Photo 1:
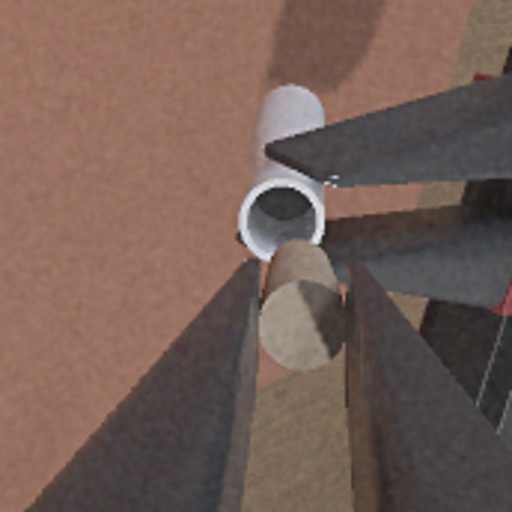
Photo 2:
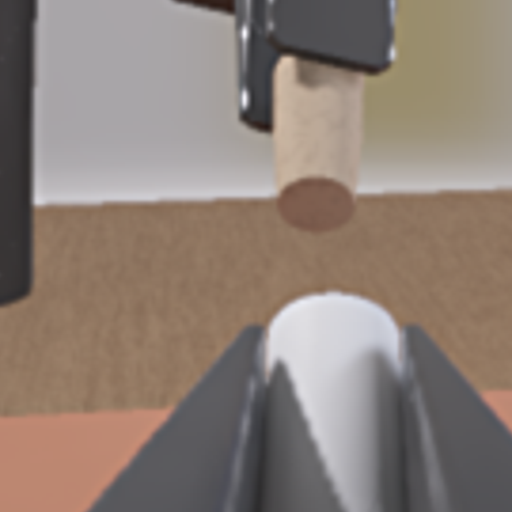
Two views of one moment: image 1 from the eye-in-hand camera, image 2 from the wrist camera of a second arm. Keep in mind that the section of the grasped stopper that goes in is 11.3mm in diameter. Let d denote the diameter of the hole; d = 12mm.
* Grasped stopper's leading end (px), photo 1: (299, 270)
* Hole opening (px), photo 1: (282, 221)
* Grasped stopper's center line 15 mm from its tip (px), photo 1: (301, 303)
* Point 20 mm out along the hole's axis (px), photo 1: (279, 255)
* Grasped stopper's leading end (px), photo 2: (316, 204)
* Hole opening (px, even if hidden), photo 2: (333, 339)
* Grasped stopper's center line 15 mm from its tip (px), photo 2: (318, 120)
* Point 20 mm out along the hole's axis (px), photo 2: (333, 211)
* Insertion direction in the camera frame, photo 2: [0.00, 0.54, -0.84]
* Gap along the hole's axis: 17.3 mm
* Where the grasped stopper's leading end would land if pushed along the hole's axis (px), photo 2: (314, 316)
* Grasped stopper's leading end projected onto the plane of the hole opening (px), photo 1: (299, 239)
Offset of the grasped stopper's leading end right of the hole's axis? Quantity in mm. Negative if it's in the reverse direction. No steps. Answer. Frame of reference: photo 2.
-2.1
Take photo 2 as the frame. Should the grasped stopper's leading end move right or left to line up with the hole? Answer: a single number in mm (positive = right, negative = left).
+2.1
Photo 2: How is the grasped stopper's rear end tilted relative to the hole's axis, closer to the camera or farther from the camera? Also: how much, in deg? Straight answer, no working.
2° closer
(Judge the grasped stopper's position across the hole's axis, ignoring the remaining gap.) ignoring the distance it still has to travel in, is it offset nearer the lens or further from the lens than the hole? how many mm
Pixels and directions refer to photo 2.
nearer the lens, 3.8 mm
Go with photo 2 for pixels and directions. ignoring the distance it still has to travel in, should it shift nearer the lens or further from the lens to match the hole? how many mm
further from the lens, 3.8 mm
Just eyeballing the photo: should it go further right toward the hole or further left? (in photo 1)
It should go further left.
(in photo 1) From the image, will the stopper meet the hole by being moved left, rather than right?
Yes
